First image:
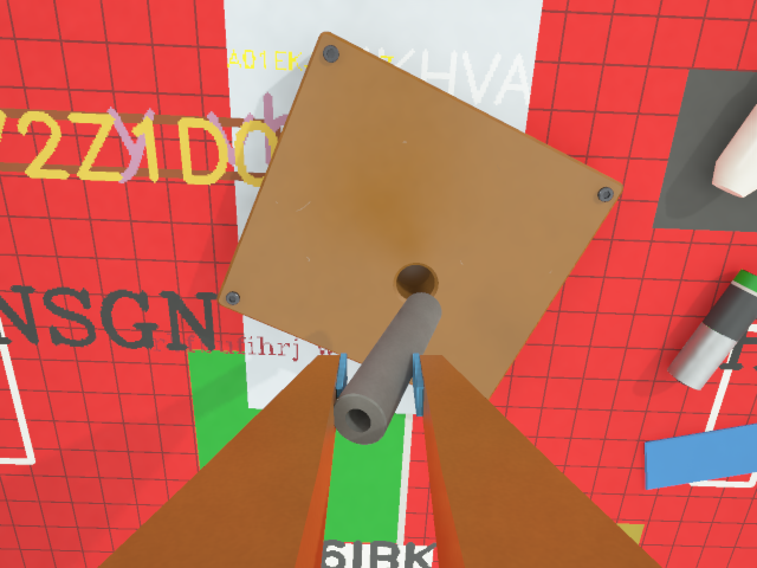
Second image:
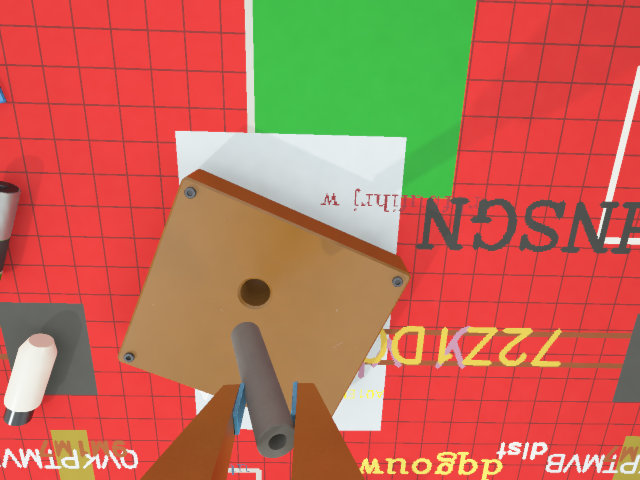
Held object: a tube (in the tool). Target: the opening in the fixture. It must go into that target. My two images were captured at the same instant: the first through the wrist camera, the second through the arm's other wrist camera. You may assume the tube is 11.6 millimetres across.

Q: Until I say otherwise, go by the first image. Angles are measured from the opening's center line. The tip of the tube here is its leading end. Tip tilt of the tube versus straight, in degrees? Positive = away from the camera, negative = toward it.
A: +4°
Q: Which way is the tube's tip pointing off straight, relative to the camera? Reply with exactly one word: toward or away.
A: away
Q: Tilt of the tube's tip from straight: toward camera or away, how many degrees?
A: Away, 4°
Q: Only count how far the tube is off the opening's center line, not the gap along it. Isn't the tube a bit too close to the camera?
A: Yes
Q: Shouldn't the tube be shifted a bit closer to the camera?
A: No
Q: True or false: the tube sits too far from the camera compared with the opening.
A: False
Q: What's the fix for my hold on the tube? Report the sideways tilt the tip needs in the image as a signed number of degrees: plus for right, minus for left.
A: -16°
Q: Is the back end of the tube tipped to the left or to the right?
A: left
